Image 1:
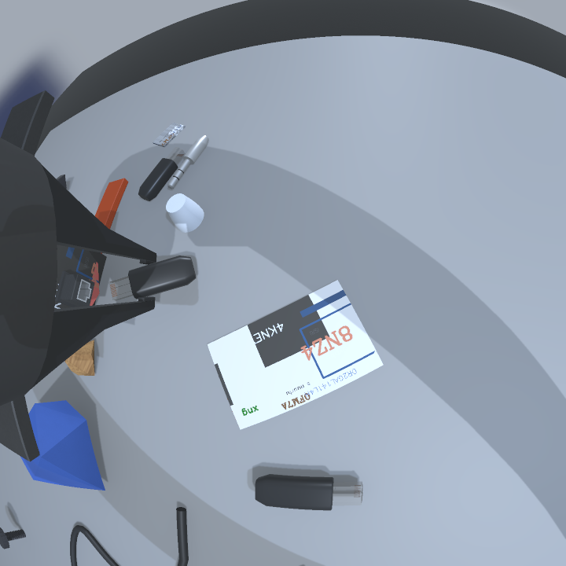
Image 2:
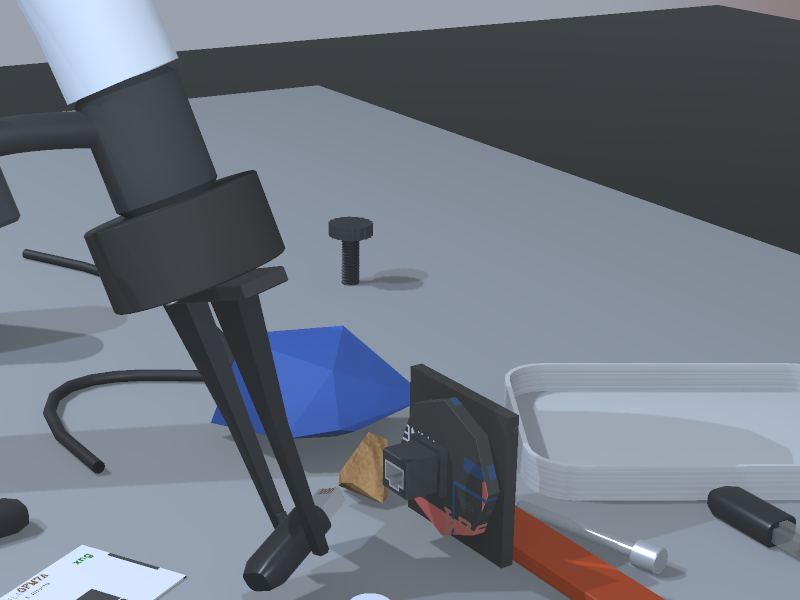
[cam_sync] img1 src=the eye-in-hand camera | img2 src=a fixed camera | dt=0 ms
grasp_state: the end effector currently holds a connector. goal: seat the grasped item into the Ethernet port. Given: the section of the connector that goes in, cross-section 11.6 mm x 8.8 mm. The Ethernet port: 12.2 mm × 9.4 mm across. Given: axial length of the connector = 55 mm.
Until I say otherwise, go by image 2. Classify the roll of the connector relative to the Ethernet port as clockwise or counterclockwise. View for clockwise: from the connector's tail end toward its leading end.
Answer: Counterclockwise

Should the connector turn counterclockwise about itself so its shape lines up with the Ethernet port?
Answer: No

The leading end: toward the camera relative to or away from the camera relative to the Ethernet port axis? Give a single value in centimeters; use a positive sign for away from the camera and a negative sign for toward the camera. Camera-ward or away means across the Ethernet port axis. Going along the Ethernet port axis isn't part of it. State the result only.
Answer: +0.05

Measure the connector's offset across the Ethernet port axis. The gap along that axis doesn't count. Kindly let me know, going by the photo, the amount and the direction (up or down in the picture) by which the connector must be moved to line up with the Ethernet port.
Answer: Up, 0.9 mm

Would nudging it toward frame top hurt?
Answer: No

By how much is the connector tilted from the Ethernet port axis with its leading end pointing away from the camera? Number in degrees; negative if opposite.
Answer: +11

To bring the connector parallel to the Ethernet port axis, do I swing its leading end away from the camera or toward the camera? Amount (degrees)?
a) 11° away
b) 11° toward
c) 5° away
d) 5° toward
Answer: b

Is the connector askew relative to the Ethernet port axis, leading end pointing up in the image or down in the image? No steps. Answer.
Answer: Up
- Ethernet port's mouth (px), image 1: (83, 290)
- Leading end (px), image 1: (112, 291)
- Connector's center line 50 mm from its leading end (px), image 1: (185, 269)
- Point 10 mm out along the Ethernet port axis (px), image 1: (91, 290)
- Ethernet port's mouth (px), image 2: (394, 474)
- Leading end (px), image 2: (332, 494)
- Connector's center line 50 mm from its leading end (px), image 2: (264, 573)
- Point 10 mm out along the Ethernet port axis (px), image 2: (374, 479)
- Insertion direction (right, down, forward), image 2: [0.82, -0.17, 0.54]
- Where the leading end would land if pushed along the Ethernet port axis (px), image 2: (394, 476)
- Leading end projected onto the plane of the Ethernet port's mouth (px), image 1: (84, 291)
